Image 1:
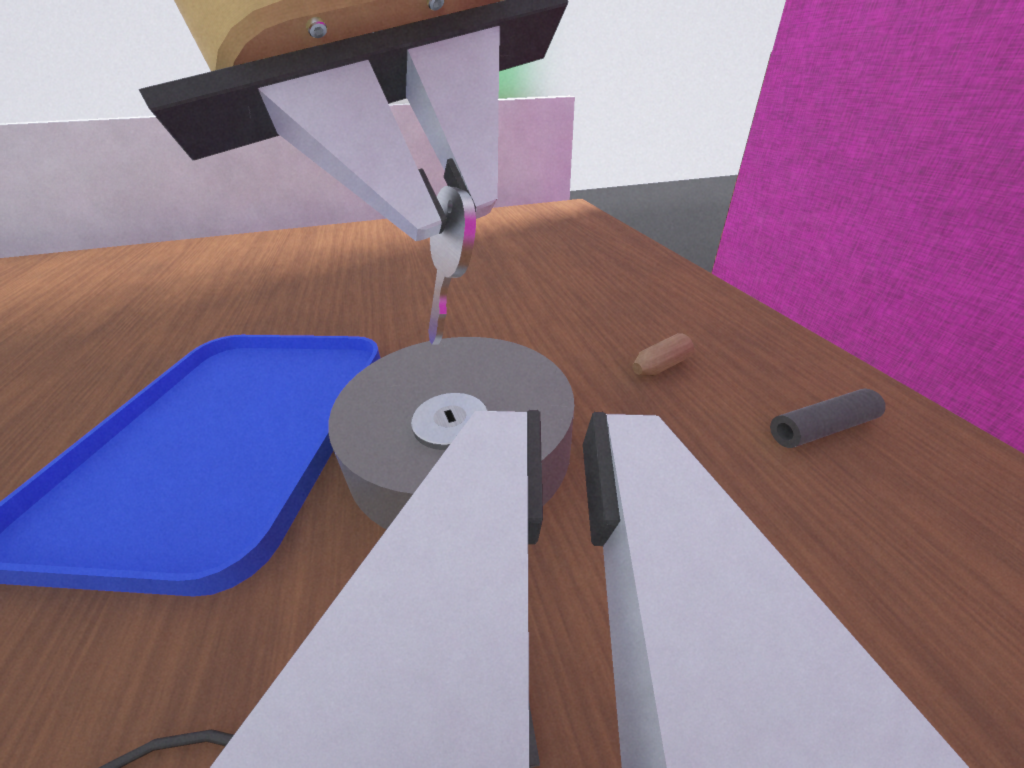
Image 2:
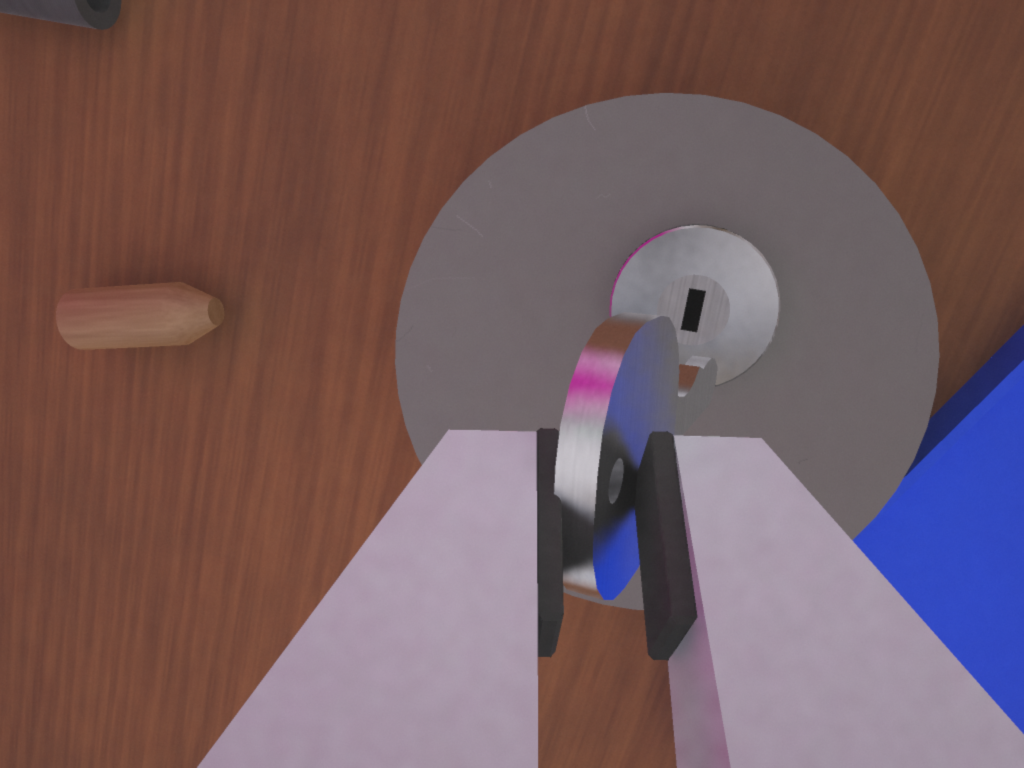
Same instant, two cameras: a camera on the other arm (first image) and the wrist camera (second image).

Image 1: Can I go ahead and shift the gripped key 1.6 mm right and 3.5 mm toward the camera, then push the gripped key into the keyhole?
No. Tilt the gripped key's back end 16 degrees left and 3 degrees toward the camera, pivoting on its tip. Roll it 6 degrees clockwise, as seen from its back end. Then make that move, and guide it straight in.
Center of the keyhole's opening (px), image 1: [449, 416]
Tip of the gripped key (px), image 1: [434, 342]
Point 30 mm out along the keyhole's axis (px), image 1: [440, 355]
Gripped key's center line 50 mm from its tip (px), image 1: [456, 200]
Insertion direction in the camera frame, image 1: [0.03, 0.80, 0.60]
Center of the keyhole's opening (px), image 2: [693, 310]
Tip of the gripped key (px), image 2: [707, 373]
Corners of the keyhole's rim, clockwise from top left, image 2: [689, 288], [706, 290], [697, 332], [680, 329]
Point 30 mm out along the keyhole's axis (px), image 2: [704, 343]
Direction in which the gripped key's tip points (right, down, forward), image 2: [0.44, -0.20, 0.87]
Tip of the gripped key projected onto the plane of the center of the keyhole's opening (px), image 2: [694, 330]
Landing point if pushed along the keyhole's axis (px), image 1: [445, 411]
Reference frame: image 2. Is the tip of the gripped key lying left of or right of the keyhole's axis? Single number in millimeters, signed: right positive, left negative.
0.5
